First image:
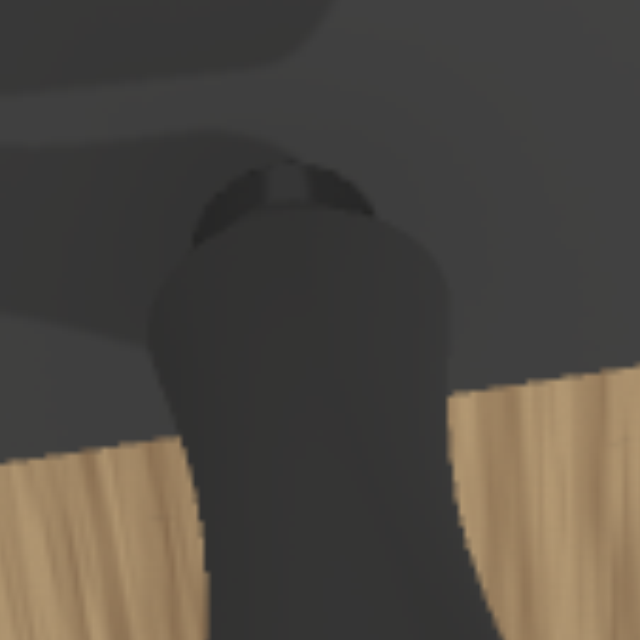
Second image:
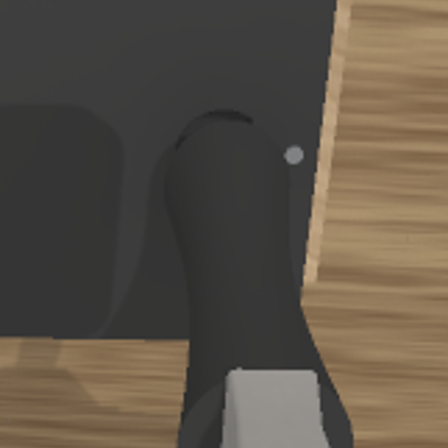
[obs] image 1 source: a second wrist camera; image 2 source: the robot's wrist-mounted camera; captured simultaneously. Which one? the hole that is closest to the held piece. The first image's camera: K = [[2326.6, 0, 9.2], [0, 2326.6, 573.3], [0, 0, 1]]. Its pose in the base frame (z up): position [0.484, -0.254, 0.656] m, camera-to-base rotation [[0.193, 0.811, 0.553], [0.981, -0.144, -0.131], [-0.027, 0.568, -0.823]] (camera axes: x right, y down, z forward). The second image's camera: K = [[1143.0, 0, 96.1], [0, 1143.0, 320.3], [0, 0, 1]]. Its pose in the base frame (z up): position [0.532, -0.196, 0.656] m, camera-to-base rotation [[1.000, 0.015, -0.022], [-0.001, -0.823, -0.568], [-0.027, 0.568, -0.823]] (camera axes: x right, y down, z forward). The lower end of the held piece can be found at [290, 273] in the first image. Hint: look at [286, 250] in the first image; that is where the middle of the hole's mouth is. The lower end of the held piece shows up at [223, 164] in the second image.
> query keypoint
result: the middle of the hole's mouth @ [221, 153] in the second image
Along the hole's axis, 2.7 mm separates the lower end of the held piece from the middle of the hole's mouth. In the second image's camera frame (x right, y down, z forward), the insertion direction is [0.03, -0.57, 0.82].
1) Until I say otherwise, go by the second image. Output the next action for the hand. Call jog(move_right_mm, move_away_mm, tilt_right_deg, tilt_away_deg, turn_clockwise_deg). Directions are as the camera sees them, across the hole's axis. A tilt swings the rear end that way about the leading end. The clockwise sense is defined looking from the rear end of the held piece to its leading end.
jog(0.0, 0.0, 0, 0, 0)
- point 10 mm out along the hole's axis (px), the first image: [300, 338]
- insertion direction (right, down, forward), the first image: [0.03, -0.57, 0.82]
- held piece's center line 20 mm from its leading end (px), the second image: [236, 259]
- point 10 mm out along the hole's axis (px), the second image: [227, 195]
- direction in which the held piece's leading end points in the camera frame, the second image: [0.03, -0.57, 0.82]
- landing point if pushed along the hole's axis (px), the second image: [221, 153]
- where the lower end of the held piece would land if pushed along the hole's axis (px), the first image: [286, 250]
